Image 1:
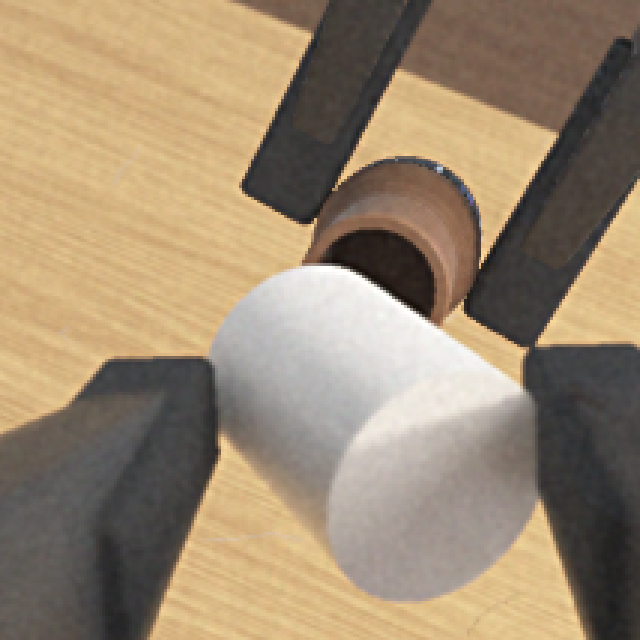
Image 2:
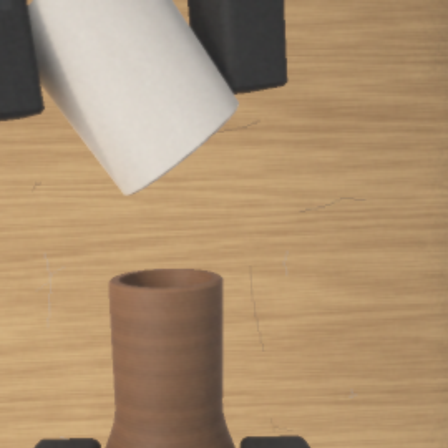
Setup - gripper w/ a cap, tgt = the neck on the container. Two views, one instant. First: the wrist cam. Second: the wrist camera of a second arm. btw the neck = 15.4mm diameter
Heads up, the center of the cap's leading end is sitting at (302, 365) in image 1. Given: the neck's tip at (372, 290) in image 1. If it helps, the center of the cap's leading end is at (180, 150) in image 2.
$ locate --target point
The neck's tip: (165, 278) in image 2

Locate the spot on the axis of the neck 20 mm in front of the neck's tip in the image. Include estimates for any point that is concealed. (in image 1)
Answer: (349, 332)

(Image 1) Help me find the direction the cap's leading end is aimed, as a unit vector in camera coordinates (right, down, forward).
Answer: [-0.44, -0.33, 0.83]

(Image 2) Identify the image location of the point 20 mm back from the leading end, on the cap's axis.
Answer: (84, 13)

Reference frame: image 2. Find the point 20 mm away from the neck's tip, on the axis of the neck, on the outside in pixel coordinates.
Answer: (161, 115)

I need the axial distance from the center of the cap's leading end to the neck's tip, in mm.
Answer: 16 mm

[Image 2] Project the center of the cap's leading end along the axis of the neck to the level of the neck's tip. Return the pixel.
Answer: (182, 270)

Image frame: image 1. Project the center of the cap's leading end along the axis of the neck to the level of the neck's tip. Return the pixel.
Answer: (325, 328)

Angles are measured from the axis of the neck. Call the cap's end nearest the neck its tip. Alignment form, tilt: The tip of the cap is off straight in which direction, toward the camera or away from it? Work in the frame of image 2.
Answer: The tip is off straight by 7° away from the camera.

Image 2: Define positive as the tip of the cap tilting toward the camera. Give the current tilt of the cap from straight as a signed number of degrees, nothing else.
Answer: -7

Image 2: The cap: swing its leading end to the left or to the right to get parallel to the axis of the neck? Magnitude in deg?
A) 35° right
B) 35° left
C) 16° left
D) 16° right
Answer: B

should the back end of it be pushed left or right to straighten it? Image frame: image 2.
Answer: right

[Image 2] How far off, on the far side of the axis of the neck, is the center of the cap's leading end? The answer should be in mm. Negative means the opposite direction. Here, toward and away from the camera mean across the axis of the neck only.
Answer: +6
